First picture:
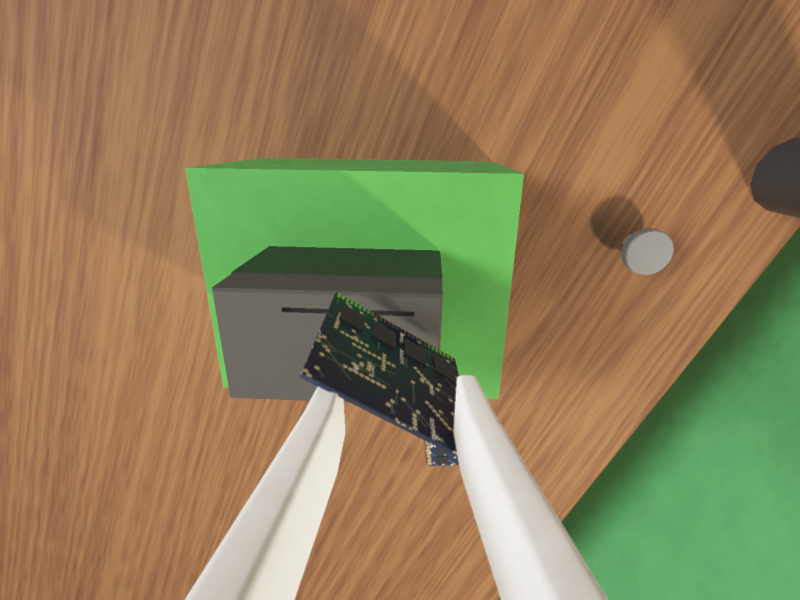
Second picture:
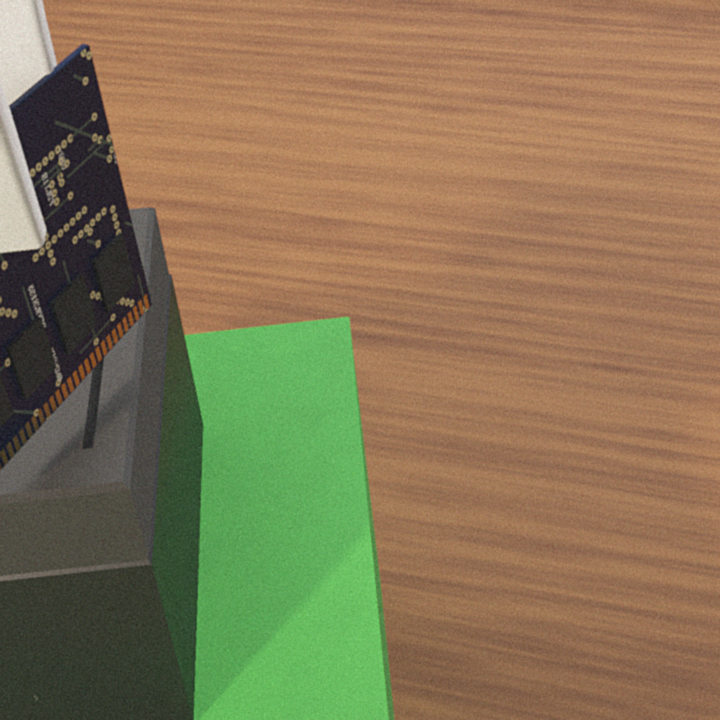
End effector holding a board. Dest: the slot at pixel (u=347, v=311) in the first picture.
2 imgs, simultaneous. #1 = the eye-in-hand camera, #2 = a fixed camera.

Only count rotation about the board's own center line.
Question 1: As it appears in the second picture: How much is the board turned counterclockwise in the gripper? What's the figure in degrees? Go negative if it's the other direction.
-31.3
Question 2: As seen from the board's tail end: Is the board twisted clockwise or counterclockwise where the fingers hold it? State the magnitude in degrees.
31.3° clockwise
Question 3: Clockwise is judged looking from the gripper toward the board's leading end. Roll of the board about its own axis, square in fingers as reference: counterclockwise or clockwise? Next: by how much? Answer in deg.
31.3° clockwise
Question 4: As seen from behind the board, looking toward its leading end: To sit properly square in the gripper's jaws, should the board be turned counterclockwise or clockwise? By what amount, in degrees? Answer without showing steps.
31.3° counterclockwise
